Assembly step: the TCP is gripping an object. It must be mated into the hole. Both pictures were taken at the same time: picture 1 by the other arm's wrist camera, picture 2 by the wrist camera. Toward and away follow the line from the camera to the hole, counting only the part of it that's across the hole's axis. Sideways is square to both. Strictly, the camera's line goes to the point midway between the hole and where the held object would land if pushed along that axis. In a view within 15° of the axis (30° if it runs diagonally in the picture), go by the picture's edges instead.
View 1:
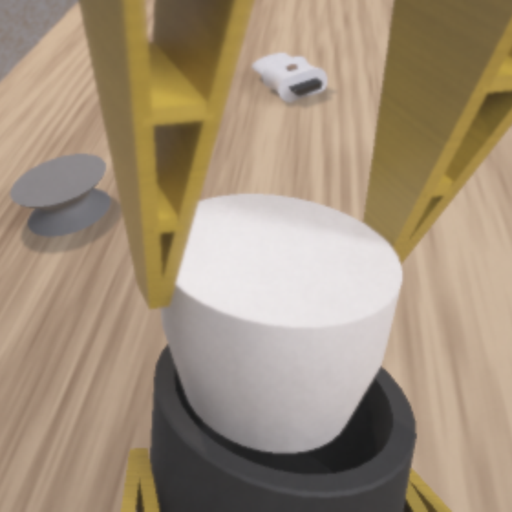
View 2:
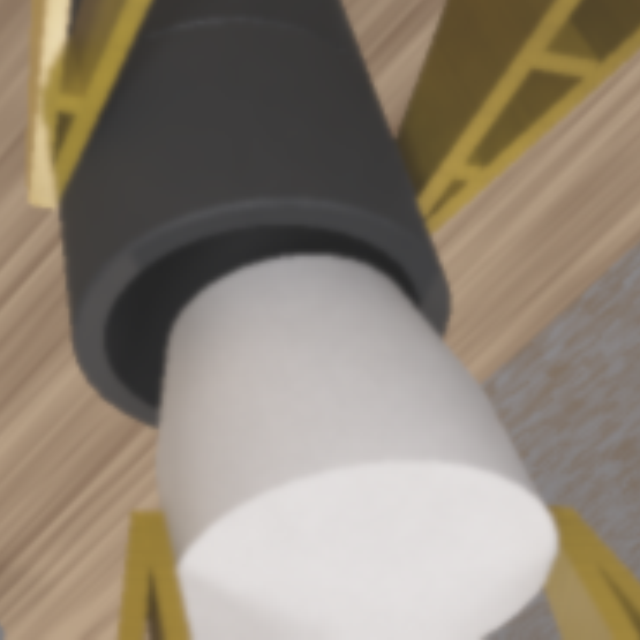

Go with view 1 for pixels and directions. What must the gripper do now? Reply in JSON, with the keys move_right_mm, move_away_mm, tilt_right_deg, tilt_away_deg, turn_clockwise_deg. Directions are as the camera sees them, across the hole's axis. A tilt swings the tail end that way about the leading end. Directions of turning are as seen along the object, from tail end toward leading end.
{"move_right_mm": 2.3, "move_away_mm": 1.5, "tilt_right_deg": 2, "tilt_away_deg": 2, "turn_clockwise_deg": 0}
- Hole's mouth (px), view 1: (279, 389)
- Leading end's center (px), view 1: (264, 388)
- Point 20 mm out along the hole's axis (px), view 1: (291, 279)
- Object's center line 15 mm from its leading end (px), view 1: (269, 307)
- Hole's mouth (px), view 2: (260, 331)
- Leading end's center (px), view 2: (288, 337)
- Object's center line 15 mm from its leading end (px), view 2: (330, 473)
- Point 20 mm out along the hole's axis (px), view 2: (304, 518)
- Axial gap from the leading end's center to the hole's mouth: 1 mm
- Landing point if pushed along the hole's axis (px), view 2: (286, 331)
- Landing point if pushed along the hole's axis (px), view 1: (263, 392)
